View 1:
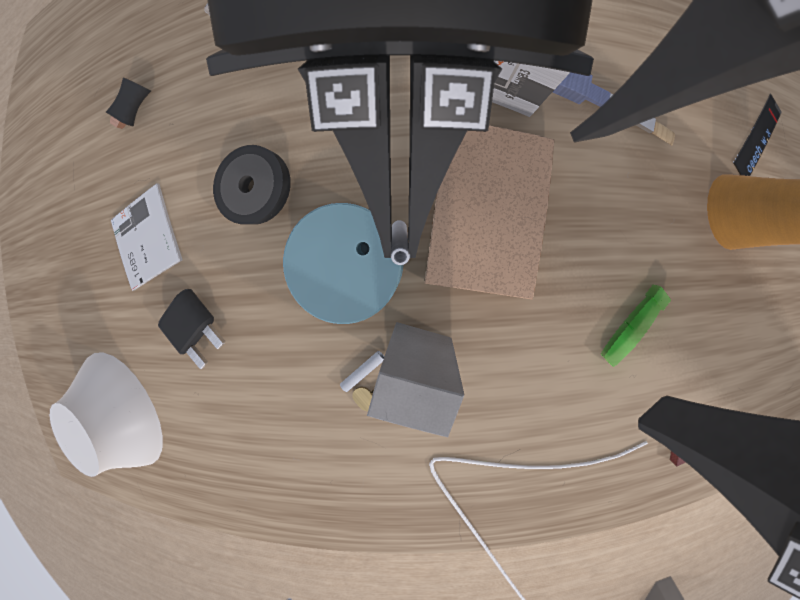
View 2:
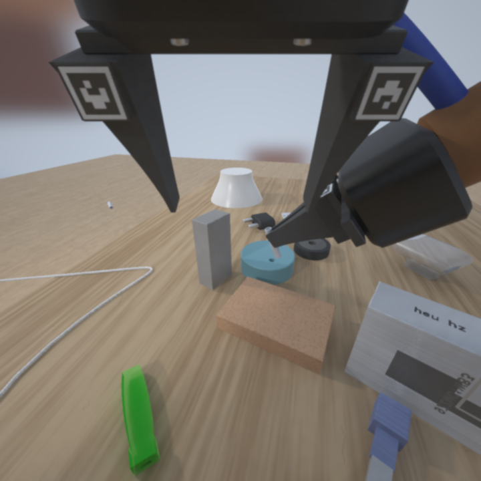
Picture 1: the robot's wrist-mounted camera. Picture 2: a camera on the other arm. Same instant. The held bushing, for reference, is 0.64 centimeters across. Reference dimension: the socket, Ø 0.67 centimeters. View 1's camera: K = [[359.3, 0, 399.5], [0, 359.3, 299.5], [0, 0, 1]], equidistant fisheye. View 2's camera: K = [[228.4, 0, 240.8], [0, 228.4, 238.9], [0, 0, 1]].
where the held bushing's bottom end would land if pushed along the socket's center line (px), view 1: x=402, y=228
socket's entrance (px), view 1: x=362, y=248

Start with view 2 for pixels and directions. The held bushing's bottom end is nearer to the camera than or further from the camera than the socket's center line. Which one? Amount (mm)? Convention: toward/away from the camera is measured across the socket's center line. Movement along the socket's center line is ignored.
nearer, 20.7 mm
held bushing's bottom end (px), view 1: x=399, y=227
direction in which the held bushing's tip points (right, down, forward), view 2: [0.36, 0.83, 0.42]
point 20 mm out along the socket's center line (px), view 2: x=273, y=244
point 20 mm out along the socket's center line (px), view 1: x=354, y=250
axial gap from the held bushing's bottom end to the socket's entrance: 18.9 mm

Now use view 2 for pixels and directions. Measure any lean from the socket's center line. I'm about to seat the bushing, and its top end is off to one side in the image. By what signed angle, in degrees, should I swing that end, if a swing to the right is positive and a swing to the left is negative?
21°

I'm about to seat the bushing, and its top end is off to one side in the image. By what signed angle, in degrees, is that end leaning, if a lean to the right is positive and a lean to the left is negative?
-21°
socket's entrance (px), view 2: x=271, y=260

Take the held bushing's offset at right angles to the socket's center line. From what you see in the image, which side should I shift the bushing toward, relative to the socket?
The left

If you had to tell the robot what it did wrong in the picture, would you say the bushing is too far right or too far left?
I'd say it's too far right.
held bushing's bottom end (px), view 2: x=278, y=256
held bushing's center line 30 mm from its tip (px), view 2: x=268, y=229
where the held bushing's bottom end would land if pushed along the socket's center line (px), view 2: x=276, y=272
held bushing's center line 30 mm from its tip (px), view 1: x=400, y=255
